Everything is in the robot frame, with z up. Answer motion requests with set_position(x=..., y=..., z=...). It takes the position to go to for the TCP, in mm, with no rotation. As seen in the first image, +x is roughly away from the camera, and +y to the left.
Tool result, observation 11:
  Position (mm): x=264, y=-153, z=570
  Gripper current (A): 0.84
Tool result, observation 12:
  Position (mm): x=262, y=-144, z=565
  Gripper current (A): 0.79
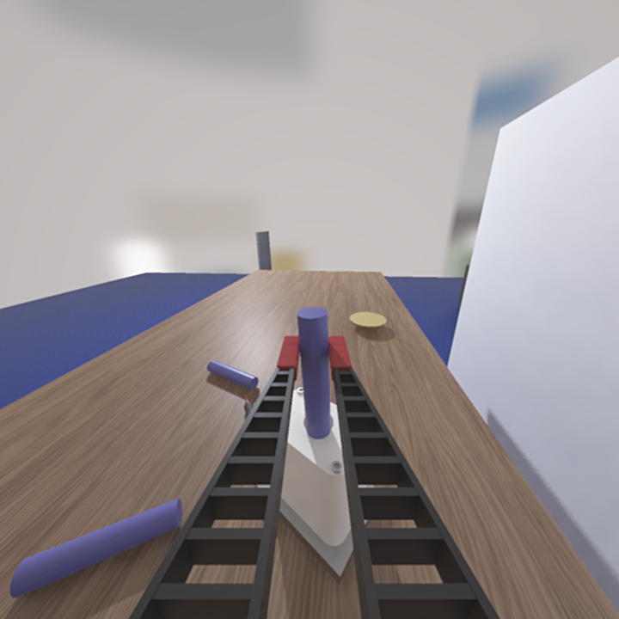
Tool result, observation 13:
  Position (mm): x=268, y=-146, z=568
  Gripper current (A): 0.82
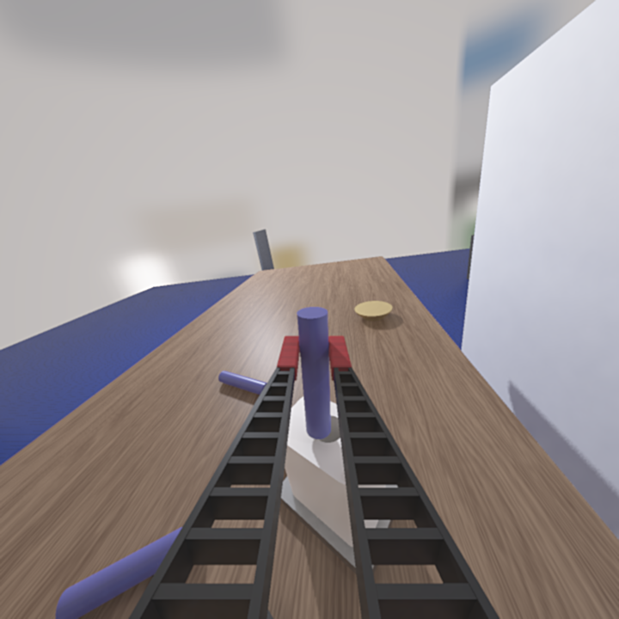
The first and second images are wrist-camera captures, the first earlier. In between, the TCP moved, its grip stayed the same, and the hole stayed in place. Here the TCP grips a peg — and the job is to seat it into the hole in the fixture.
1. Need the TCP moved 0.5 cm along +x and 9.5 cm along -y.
set_position(x=273, y=-241, z=568)
